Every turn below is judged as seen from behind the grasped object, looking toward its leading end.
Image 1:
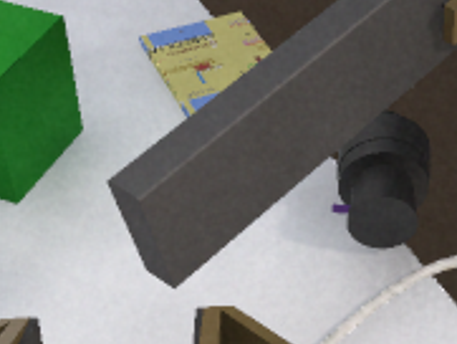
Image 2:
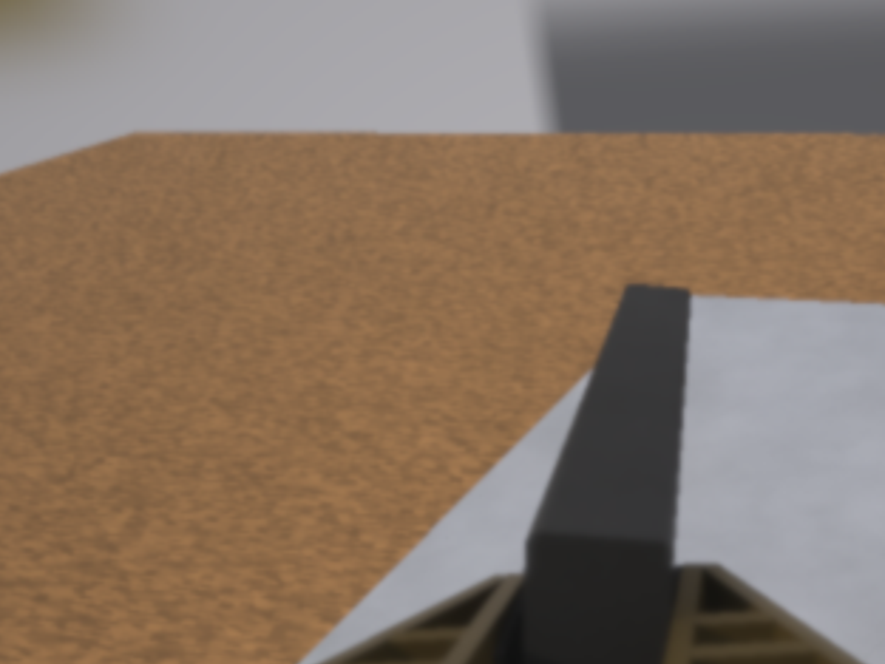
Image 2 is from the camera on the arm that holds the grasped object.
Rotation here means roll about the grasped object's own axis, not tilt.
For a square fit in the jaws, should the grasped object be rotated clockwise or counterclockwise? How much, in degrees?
9 deg counterclockwise

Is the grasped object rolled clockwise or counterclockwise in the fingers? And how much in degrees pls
9 deg clockwise
